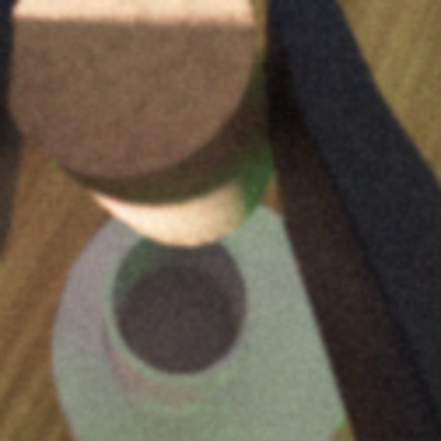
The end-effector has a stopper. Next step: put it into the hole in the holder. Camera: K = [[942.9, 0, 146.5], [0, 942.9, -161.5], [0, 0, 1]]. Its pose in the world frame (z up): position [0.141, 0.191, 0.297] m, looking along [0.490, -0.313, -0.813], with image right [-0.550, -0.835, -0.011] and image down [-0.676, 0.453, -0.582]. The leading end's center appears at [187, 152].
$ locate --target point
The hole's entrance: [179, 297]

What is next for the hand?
Tilt the stopper's tail end 12 degrees to the right, pivoting on its leading end. Shift the stopper 7.2 mm toward the bottom of the picture. Then push it straight in.
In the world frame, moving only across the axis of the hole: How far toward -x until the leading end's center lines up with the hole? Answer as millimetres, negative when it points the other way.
6.0
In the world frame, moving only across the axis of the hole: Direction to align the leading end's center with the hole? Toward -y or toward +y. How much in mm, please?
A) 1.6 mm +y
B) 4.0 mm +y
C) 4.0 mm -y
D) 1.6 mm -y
B
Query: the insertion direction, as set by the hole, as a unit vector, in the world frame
[0.00, 0.00, -1.00]
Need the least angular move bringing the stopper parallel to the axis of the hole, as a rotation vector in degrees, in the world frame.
[10, -7, 0]
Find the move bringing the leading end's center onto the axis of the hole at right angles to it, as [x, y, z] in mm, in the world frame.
[-6.0, 4.0, 0.0]
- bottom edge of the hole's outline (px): [180, 375]
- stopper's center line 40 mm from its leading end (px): [131, 55]
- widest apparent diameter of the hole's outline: 148 px
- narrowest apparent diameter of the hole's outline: 135 px
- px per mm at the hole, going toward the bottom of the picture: 4.7
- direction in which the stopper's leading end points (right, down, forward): [0.22, 0.58, 0.79]
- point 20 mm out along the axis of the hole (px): [180, 280]
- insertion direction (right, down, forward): [0.01, 0.58, 0.81]
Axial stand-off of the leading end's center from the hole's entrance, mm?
Unclear when looking along the axis: roughly 80 to 105 mm. A look from the side would help.
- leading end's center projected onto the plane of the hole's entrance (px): [178, 264]
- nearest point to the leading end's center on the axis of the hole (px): [188, 198]
